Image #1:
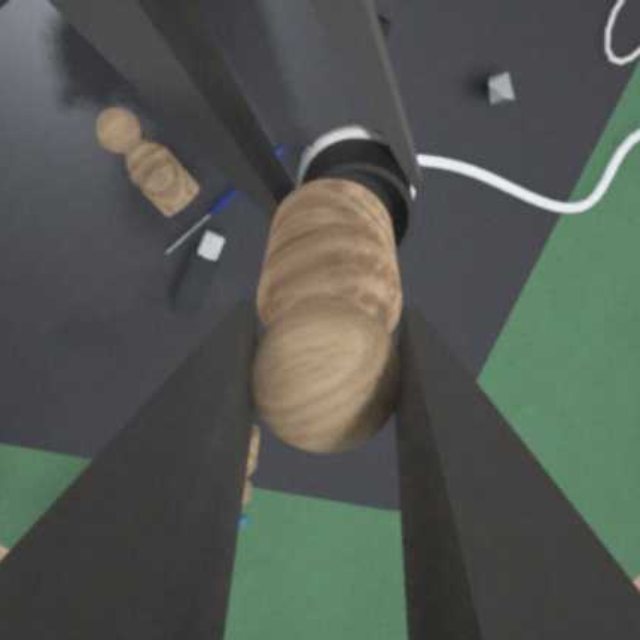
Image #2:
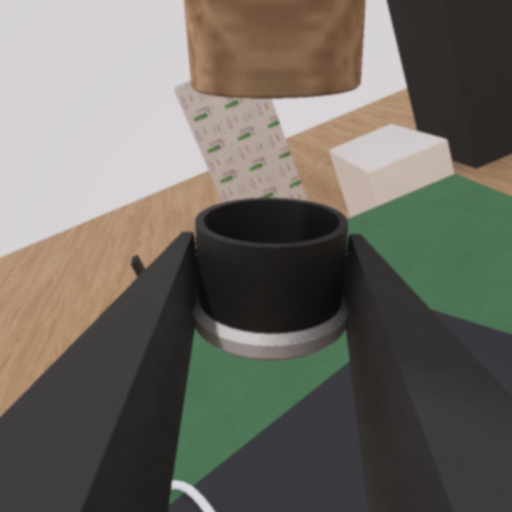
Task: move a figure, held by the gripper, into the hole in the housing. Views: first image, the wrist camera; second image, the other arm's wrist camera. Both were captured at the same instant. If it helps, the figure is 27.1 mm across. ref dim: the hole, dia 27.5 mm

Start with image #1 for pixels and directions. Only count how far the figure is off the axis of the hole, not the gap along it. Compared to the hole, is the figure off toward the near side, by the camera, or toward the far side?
Toward the near side, 8.8 mm.

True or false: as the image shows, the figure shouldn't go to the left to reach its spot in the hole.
True

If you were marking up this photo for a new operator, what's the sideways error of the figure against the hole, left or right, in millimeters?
Left, 5.8 mm

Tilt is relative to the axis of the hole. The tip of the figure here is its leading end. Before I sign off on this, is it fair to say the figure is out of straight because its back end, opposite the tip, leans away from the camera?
No

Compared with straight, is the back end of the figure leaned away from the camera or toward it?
Toward the camera
